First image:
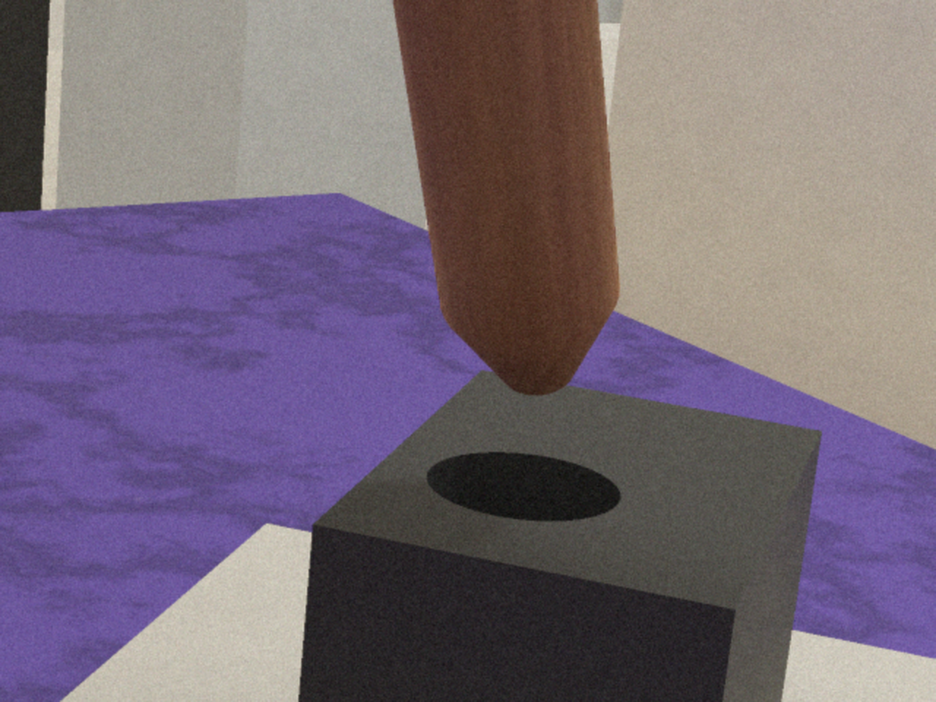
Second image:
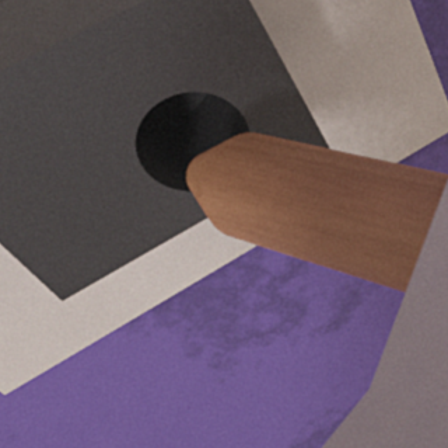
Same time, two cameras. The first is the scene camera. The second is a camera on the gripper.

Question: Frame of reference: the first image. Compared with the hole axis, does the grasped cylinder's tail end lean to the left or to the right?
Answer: Left

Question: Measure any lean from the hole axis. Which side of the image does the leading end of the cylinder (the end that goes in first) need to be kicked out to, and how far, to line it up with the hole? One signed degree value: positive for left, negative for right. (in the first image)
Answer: 9°

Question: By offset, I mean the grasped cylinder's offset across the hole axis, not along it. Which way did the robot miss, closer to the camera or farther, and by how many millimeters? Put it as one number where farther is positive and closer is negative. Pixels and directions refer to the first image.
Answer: +0.8 mm

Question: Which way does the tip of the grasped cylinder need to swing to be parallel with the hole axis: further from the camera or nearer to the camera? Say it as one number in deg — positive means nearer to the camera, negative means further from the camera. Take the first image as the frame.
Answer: 28

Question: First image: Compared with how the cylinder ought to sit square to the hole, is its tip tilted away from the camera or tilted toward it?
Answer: Away from the camera
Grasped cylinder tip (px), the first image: (538, 369)
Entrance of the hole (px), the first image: (523, 485)
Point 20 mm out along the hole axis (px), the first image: (543, 304)
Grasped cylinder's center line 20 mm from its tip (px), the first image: (521, 224)
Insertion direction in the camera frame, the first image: [-0.10, 0.95, 0.29]
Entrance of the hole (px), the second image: (195, 143)
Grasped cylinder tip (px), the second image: (205, 174)
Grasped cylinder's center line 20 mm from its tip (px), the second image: (285, 195)
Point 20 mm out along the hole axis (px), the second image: (219, 191)
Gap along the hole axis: 12.7 mm
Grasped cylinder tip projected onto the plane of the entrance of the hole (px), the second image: (191, 145)
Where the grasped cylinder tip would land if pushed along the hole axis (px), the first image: (525, 483)

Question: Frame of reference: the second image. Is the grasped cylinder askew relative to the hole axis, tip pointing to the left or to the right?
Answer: Left

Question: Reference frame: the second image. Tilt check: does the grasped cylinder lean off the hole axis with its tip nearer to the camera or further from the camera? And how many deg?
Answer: Further, 1 degree
